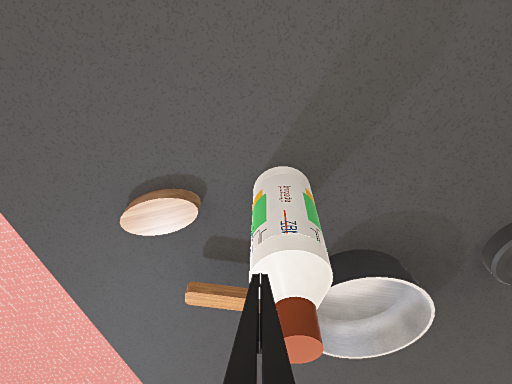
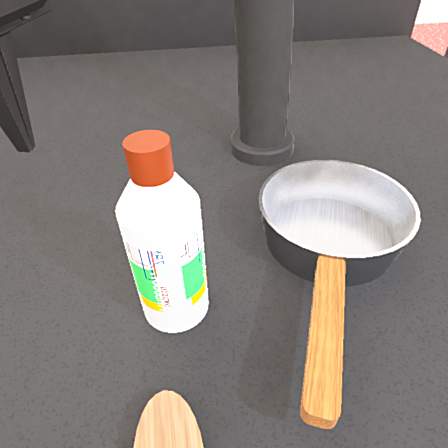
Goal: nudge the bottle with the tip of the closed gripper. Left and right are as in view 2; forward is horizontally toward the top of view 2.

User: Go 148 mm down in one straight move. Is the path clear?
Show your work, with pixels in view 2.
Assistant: Path of the gripper's tip: (27, 149) to (95, 306)
Height above the table: 166 mm to 19 mm
Nothing is in the way.
Answer: Yes.
